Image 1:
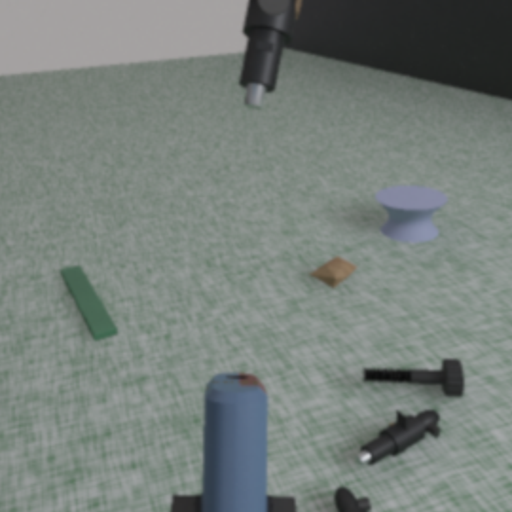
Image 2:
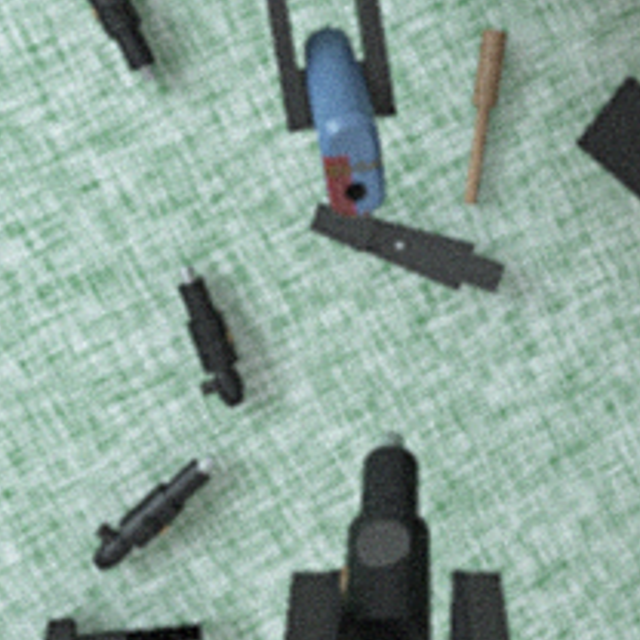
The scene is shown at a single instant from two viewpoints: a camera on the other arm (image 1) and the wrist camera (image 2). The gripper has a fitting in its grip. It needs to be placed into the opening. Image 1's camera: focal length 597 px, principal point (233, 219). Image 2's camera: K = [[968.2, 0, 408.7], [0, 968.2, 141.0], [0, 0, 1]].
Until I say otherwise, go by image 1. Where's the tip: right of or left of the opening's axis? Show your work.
Tip at (252, 106), opening at (236, 377)
Gap along the axis ≈ 63.5 mm
Pushed straight in, it lands at (248, 371)
Its miss has a component of 12.1 px right
Scale that way ≈ 4.37 px/mm
Offset = 12.1 / 4.37 = 2.8 mm
=> Right
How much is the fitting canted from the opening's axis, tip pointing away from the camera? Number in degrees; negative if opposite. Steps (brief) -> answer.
Tip at (252, 106)
20 mm back along its center line: (268, 27)
If it were straight, that would be at (254, 27)
The difference has a component of 0.8 px closer to the camera
At about 1.65 px/mm, that's 0.8 / 1.65 = 0.5 mm
Its back end leans asin(0.5 / 20) = 1° that way, so its tip points farther from the camera
=> +1
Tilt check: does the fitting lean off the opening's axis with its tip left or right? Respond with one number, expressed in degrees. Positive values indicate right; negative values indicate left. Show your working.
Tip at (252, 106)
20 mm back along its center line: (268, 27)
If it were straight, that would be at (254, 27)
The difference has a component of 14.2 px right
At about 4.07 px/mm, that's 14.2 / 4.07 = 3.5 mm
Its back end leans asin(3.5 / 20) = 10° that way, so its tip points left
=> -10
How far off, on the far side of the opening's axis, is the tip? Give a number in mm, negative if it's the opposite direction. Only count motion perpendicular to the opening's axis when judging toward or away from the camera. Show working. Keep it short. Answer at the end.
Image 1: tip at (252, 106), opening at (236, 377)
Image 2: tip at (391, 441), opening at (356, 192)
Let g be the gap along the axis, d the offset away from image 1's camera, and s the offset to the right in image 1
s ≈ 2.8 mm
In image 1 it looks 63.8 mm out along the axis: 0.98 g + 0.17 d = 63.8
In image 2 it looks 41.0 mm out along the axis: 0.55 g + 0.83 d - 0.08 s = 41.0
Solving: g = 63.8 mm, d = 7.4 mm
=> +7.4
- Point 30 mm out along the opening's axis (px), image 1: (239, 242)
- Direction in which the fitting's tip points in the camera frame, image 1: [-0.19, 0.98, -0.06]
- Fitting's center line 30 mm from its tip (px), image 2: (387, 608)
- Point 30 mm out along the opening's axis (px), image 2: (375, 277)
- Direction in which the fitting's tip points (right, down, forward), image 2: [0.01, -0.49, 0.87]
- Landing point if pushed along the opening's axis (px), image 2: (346, 221)
